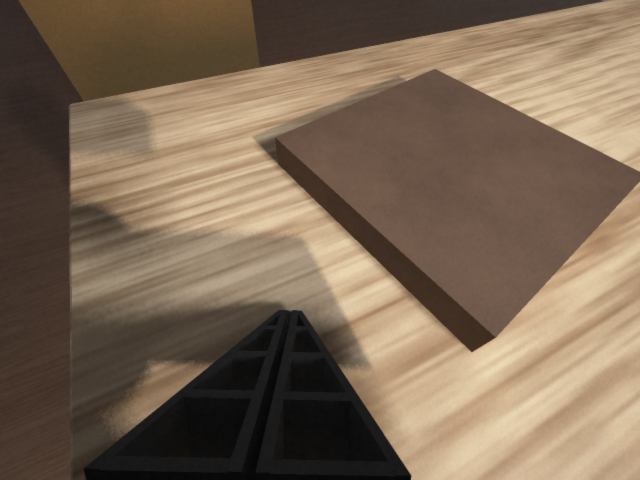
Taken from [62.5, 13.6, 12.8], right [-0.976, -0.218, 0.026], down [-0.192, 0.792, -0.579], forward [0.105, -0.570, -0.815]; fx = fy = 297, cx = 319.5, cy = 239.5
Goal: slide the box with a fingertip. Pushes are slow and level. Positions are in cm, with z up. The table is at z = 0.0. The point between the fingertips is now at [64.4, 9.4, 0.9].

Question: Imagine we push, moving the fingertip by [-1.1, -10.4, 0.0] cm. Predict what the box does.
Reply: It slides, and turns clockwise by about 20° (seen from above).

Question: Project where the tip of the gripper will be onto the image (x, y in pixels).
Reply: [355, 159]

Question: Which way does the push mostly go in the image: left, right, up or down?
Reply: up

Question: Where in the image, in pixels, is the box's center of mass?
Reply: [448, 169]
